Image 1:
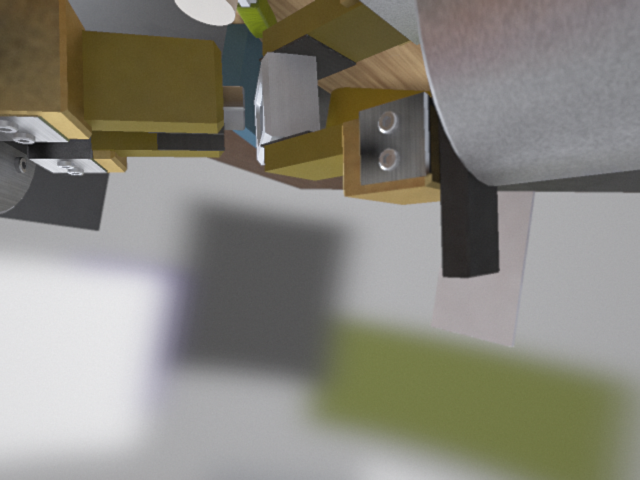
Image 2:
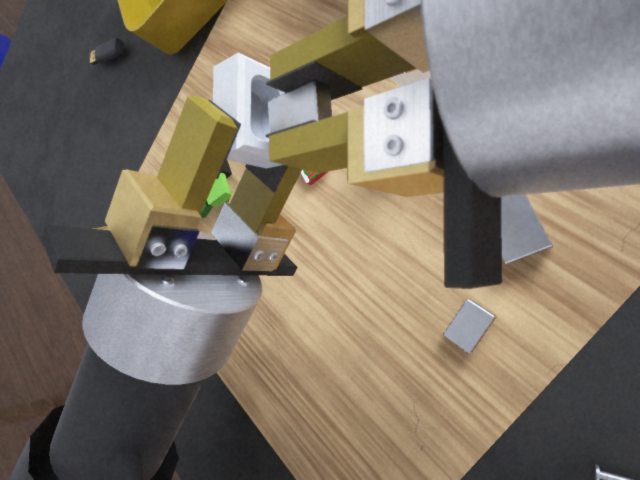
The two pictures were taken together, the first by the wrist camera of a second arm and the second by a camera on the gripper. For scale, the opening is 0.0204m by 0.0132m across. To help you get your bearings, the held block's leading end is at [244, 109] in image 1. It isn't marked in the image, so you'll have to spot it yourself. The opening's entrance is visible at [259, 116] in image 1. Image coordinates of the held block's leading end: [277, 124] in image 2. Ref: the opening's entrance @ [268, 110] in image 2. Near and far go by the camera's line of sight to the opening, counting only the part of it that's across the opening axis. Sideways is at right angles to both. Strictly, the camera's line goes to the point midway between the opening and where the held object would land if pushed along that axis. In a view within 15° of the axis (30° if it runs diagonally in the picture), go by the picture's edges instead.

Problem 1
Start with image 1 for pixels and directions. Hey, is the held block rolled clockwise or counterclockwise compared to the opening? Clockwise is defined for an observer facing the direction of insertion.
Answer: Counterclockwise
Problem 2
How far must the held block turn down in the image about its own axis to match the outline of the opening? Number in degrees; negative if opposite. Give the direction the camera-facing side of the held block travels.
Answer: 4
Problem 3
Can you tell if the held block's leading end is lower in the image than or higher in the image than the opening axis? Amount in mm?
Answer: Higher, 1.9 mm
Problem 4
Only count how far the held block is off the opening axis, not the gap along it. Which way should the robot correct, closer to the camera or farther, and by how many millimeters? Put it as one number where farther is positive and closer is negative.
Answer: +5.8 mm
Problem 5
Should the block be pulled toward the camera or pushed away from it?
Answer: pushed
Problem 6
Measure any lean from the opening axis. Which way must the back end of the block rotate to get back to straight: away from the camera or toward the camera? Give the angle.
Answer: Toward the camera, 2°
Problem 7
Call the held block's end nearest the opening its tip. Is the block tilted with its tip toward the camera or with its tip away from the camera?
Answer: It's tilted 2° with its tip toward the camera.
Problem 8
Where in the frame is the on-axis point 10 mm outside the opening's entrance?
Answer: [227, 115]
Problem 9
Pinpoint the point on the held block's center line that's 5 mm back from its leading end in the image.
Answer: [227, 109]
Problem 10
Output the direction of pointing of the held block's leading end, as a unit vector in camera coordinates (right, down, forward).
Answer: [0.98, -0.05, 0.20]
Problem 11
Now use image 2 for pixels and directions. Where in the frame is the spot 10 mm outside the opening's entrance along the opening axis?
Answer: [288, 103]
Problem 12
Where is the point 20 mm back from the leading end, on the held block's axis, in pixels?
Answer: [321, 107]
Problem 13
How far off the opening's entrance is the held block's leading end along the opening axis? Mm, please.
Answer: 5.0 mm
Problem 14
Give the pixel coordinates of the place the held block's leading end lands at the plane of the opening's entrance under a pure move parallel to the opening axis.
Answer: [267, 127]
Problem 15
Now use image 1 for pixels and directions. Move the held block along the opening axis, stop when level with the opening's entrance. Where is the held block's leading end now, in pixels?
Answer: [261, 110]
